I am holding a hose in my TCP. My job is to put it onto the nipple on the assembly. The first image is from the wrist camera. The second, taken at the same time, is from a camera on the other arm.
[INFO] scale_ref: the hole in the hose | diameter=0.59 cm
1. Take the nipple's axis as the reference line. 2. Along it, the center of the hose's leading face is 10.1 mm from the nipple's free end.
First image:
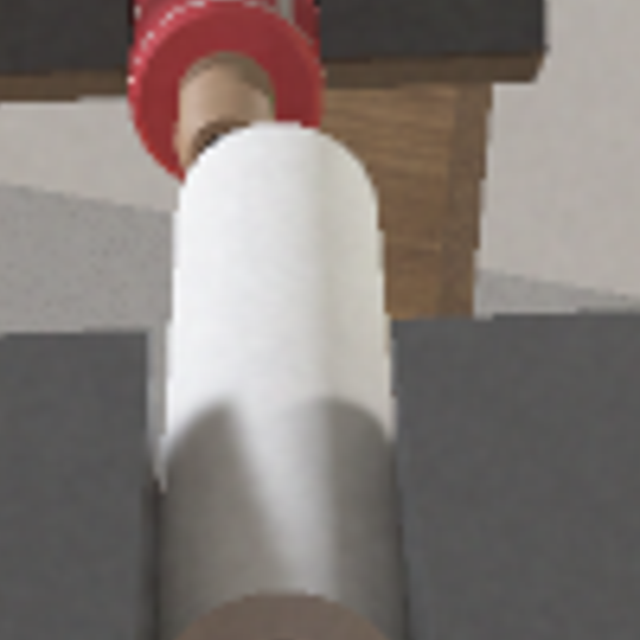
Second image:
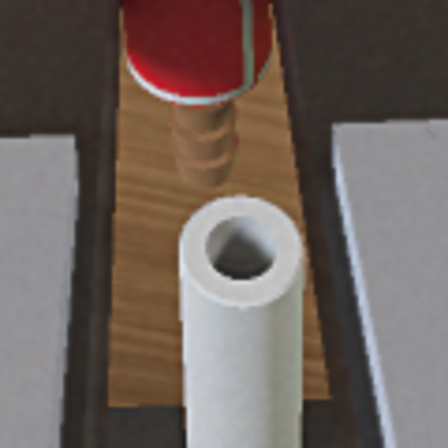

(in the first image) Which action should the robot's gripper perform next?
Tilt the hose's rear end 6.3° toward the viewer, pivoting on its leading end. Shift the hose 2.6 mm to the left. Then guide it straight on.
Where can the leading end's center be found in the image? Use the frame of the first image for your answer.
(277, 216)
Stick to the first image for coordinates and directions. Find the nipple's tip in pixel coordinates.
(226, 157)
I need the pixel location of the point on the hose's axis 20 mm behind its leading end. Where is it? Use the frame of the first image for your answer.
(279, 385)
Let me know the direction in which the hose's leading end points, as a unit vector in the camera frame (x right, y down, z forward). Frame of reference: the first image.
[0.02, -0.20, 0.98]
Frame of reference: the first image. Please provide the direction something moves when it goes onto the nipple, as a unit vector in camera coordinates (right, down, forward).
[0.01, -0.09, 1.00]
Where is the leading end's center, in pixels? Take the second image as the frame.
(241, 248)
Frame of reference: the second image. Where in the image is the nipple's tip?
(205, 167)
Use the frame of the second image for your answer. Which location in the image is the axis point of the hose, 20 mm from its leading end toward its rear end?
(243, 380)
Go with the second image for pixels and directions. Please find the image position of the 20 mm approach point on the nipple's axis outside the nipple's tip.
(214, 331)
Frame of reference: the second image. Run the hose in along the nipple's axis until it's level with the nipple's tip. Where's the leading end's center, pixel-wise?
(237, 162)
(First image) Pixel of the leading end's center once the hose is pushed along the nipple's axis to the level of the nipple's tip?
(274, 162)
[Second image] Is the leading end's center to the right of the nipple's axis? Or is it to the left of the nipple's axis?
right
